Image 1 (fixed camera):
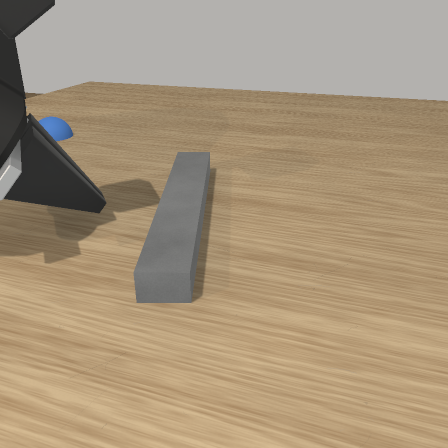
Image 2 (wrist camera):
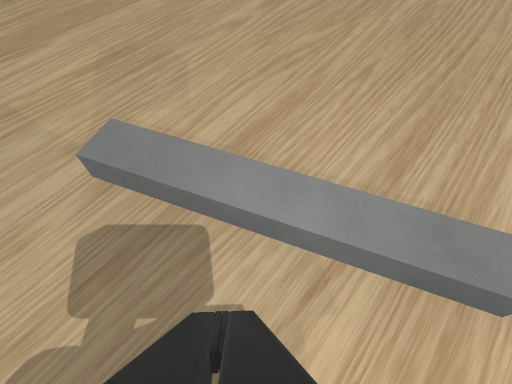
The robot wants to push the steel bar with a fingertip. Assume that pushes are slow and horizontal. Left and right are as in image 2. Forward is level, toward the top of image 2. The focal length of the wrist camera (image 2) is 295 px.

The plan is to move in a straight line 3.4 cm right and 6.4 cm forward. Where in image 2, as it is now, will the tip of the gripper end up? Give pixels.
(309, 167)

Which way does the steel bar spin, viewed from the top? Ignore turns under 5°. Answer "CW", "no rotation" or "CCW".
CCW

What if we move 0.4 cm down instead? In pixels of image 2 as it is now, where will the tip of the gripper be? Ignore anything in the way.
(224, 322)
